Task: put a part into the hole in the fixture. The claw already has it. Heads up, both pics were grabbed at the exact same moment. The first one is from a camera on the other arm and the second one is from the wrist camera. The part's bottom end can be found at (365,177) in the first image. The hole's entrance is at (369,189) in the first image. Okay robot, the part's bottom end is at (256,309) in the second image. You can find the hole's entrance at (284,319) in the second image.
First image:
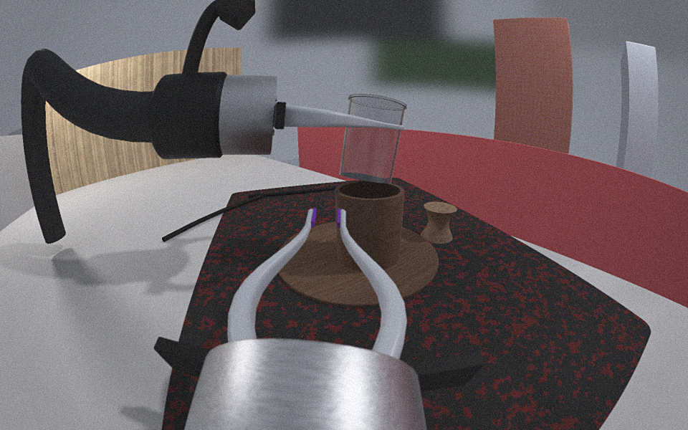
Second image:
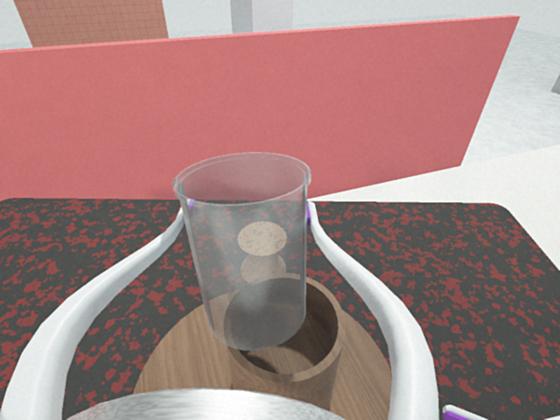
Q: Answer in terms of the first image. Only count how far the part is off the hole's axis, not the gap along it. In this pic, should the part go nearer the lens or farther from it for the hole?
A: Nearer
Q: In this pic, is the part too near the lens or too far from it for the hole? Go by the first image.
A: Too far
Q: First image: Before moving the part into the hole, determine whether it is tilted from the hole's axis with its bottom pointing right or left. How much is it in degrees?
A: left, 9°
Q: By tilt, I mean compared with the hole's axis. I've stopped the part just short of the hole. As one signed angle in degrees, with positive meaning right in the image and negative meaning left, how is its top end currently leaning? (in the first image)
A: 9°
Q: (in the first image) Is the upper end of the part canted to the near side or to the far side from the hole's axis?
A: far side
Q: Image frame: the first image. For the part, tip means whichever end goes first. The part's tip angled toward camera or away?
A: toward
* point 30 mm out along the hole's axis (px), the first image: (370,156)
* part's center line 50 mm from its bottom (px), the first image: (373,126)
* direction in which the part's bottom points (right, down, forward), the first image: [-0.15, 0.96, 0.25]
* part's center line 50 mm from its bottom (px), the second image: (248,225)
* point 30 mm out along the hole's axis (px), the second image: (285,282)
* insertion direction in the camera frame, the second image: [-0.01, 0.79, 0.62]
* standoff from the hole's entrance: 7.4 mm
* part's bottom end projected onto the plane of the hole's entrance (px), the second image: (257,317)
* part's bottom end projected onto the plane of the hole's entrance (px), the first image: (365,185)
